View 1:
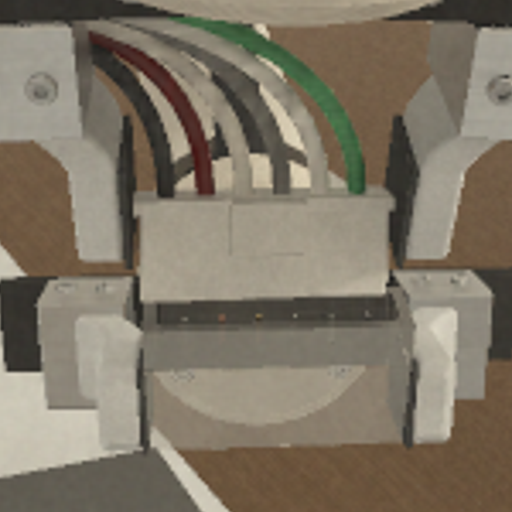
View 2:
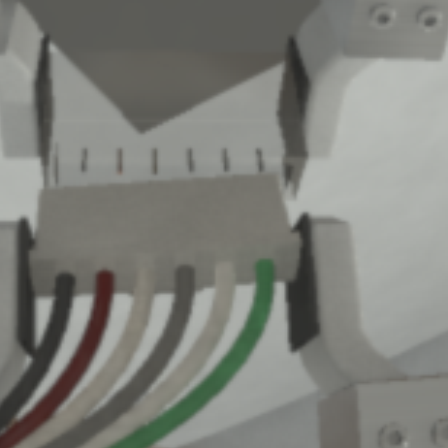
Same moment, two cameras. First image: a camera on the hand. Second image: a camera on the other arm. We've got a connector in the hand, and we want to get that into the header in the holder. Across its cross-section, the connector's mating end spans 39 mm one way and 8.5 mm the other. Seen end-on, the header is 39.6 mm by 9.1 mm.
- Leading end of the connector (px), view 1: [262, 291]
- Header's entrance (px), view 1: [277, 308]
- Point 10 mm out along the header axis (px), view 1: [278, 253]
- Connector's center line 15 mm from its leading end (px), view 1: [263, 199]
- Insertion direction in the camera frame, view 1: [0.02, 0.86, 0.51]
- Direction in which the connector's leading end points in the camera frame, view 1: [0.01, 0.95, 0.32]
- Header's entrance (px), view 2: [173, 180]
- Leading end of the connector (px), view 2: [159, 198]
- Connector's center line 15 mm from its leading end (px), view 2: [164, 267]
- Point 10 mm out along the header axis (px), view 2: [176, 231]
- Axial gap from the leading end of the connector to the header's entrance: 3 mm
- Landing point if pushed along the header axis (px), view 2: [159, 181]
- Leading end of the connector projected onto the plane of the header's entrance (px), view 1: [262, 309]
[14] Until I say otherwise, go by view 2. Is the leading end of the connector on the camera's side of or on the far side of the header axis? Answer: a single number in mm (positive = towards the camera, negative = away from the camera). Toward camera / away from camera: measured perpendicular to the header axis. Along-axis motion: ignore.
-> 0
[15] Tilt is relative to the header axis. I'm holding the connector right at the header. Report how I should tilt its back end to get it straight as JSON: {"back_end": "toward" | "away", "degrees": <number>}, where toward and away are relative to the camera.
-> {"back_end": "away", "degrees": 12}
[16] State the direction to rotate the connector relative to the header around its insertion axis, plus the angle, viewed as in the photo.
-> clockwise, 4°
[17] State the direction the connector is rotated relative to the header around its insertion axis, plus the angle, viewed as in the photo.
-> counterclockwise, 4°
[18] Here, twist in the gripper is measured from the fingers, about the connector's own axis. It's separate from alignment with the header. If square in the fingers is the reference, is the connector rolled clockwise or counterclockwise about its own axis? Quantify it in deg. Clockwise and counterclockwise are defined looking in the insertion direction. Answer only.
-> Counterclockwise, 4°
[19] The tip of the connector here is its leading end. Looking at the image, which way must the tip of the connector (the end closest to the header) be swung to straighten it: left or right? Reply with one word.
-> right
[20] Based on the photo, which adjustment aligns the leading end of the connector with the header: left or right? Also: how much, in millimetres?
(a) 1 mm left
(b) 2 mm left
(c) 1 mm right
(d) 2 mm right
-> d
